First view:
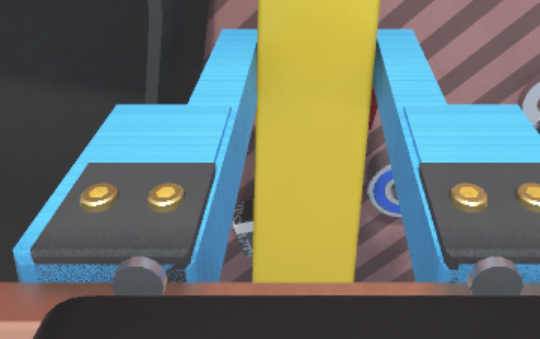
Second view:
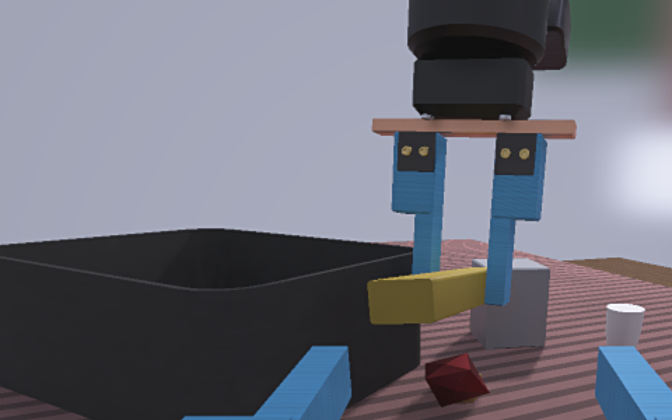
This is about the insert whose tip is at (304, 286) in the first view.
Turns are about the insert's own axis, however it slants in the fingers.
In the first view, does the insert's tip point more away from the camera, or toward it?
away
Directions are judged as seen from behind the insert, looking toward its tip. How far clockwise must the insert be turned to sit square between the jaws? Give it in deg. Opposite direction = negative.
-7.1
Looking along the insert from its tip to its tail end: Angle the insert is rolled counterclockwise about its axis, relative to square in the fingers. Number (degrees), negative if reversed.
+7.1
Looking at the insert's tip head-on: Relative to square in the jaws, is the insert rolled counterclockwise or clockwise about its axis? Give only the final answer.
counterclockwise
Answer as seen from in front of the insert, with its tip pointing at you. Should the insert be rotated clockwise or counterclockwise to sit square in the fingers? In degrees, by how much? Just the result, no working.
clockwise, 7.1°
